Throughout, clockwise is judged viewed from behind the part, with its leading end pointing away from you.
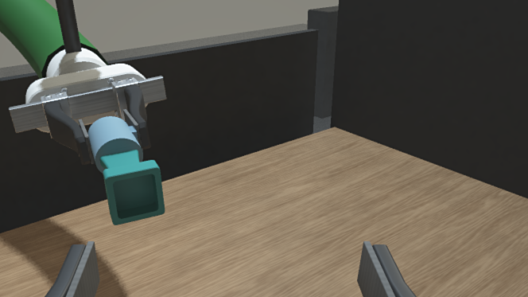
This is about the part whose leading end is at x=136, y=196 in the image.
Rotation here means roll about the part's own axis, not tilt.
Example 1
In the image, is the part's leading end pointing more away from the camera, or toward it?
Toward

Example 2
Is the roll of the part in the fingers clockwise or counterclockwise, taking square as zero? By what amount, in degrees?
3 degrees counterclockwise
